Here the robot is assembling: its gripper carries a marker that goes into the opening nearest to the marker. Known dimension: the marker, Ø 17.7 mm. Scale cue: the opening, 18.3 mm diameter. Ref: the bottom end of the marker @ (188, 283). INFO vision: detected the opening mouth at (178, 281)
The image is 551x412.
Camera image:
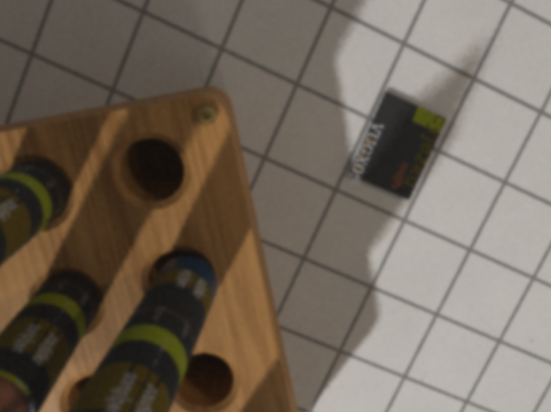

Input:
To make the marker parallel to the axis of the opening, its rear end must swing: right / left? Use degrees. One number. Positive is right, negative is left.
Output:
4

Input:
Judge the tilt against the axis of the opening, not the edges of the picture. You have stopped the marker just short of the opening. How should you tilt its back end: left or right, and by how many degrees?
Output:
Right, 4°

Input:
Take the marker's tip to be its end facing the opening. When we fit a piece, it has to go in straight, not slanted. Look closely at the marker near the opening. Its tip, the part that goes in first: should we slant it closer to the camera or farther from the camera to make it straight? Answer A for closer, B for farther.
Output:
B

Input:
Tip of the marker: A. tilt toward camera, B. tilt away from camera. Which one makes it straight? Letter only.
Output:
B

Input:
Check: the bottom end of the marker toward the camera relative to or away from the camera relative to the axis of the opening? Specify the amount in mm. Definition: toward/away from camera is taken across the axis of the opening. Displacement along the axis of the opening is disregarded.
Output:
Toward, 1.0 mm
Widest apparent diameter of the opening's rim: 63 px
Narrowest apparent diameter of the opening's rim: 58 px
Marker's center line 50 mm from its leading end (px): (152, 352)
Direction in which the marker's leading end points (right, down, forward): [-0.01, -0.31, 0.95]
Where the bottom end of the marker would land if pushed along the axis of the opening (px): (188, 280)
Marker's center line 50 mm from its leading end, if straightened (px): (171, 345)
